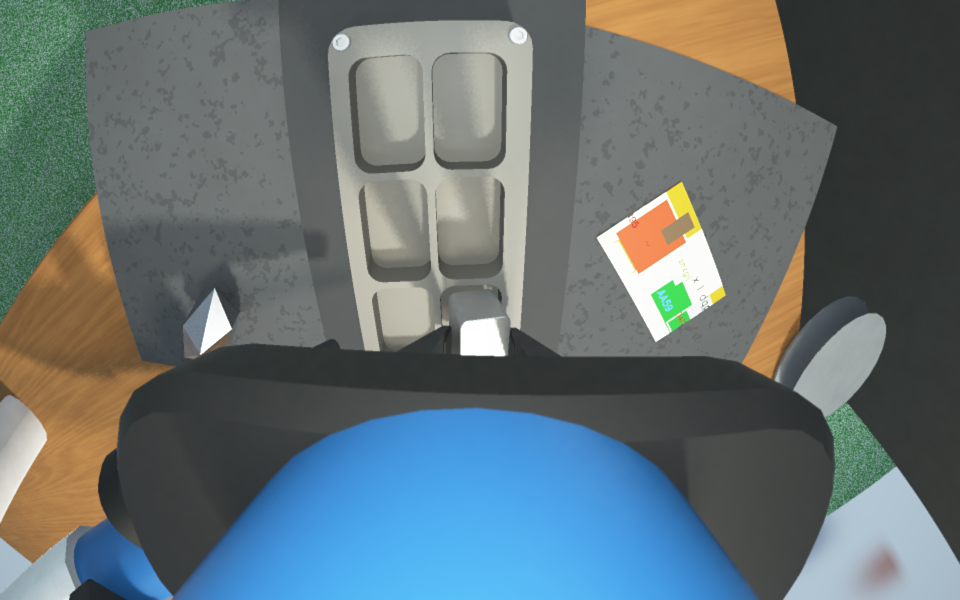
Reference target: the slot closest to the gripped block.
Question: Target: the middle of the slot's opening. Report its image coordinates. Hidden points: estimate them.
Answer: (471, 327)

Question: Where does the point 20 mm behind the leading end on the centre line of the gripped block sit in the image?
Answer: (483, 353)

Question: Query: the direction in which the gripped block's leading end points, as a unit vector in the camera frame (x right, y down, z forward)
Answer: [-0.26, -0.50, 0.83]

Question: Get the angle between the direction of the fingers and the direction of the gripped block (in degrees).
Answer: 28 deg

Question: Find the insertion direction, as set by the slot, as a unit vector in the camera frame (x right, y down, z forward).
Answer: [-0.08, -0.52, 0.85]

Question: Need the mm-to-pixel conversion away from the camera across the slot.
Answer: 1.8

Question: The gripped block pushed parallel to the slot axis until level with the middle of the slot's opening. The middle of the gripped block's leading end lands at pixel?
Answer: (470, 324)

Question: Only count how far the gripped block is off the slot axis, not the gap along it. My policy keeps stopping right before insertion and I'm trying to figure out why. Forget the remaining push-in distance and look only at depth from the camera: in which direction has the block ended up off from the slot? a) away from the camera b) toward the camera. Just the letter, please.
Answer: b

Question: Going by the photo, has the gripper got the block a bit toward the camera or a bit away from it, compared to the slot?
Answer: A bit toward the camera, 1.9 mm.

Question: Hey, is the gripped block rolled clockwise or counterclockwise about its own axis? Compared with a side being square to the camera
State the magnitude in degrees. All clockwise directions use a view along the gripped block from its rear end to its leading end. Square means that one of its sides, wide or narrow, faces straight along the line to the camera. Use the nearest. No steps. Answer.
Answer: clockwise, 20 deg

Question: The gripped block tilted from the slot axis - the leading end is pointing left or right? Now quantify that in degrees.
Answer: left, 10 deg

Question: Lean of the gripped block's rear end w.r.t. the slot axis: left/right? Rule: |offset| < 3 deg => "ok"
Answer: right
